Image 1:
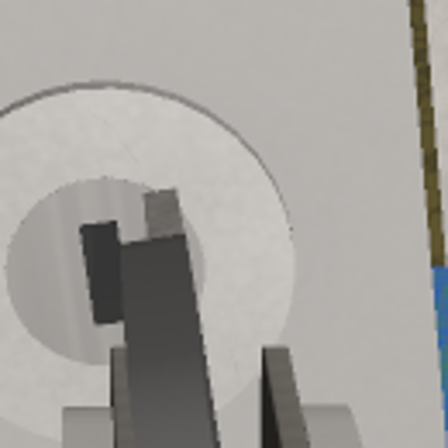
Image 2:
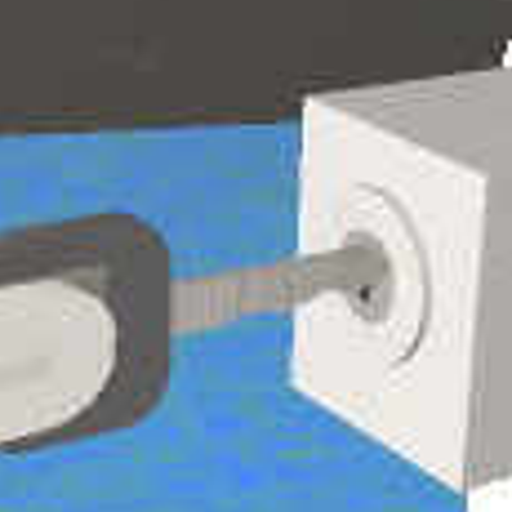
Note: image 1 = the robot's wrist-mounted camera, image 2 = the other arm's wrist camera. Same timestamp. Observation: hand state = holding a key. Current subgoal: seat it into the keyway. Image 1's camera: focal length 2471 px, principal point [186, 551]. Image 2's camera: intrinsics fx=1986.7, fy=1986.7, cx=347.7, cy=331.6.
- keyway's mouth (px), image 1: [105, 273]
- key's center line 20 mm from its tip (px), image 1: [179, 348]

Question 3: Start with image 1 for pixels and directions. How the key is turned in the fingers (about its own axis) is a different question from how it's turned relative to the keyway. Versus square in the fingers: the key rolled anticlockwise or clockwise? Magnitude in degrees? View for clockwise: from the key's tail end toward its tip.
9° anticlockwise
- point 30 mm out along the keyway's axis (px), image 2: [164, 318]
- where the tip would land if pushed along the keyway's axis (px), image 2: [386, 266]
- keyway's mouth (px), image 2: [366, 276]
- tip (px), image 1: [166, 223]

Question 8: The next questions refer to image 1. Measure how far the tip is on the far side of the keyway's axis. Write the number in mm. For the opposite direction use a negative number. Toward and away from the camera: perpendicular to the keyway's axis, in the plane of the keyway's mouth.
-3.1

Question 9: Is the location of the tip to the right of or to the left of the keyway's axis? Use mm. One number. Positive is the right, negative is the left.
3.9

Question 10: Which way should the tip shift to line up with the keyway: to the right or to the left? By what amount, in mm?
3.9 mm left
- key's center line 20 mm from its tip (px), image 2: [253, 294]
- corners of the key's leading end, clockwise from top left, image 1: [147, 211], [180, 205], [184, 235], [152, 240]
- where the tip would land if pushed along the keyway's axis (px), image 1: [166, 222]
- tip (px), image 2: [385, 266]
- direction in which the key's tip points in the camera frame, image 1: [-0.04, -0.46, 0.89]

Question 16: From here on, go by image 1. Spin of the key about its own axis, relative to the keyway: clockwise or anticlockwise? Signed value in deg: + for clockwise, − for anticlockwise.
-1
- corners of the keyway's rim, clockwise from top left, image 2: [362, 249], [373, 255], [370, 304], [359, 298]

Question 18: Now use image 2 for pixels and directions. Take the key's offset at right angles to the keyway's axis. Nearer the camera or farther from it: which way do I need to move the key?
Farther from it.
